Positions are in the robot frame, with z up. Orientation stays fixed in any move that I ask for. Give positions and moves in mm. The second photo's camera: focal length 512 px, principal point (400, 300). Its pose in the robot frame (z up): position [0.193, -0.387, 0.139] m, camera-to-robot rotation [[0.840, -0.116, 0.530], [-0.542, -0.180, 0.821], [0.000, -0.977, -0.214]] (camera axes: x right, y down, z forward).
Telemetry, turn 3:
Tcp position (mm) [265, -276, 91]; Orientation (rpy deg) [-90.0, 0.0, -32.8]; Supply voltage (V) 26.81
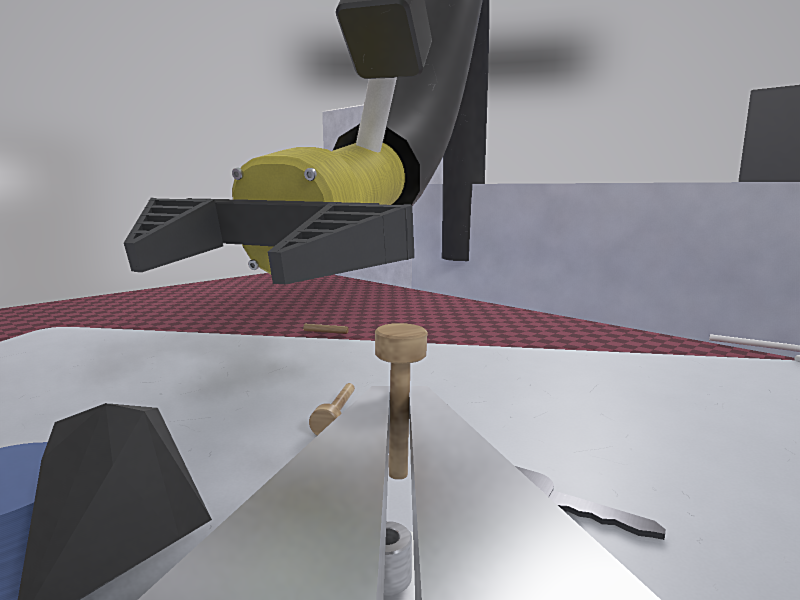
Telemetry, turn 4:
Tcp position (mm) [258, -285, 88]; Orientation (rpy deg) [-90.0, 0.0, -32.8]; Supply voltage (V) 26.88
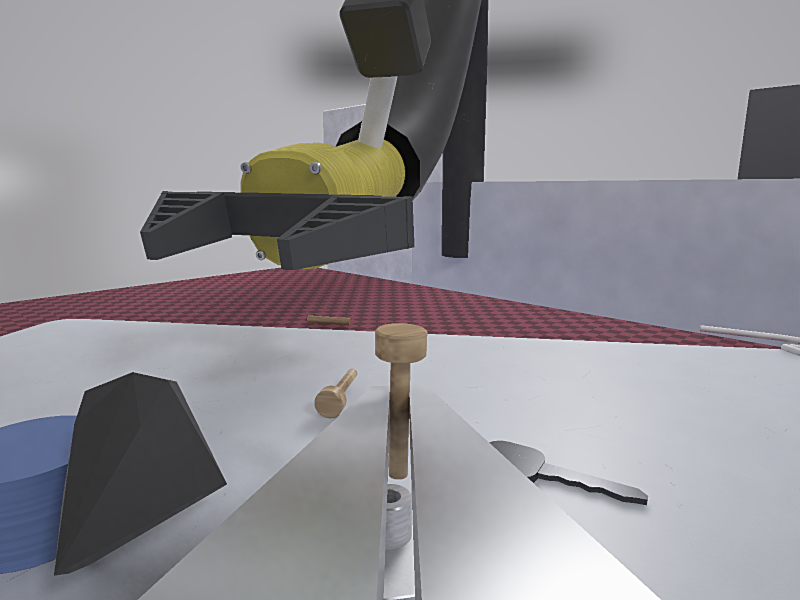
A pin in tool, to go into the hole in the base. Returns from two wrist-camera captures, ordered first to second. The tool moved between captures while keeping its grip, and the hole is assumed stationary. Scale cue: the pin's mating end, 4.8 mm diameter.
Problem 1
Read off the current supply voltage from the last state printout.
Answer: 26.88 V
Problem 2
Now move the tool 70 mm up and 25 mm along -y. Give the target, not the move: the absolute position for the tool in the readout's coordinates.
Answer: [258, -310, 158]
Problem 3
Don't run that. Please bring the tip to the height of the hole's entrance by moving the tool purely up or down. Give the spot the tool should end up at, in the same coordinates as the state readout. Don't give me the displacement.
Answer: [258, -285, 81]
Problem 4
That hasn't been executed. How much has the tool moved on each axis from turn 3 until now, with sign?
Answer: [-7, -9, -3]
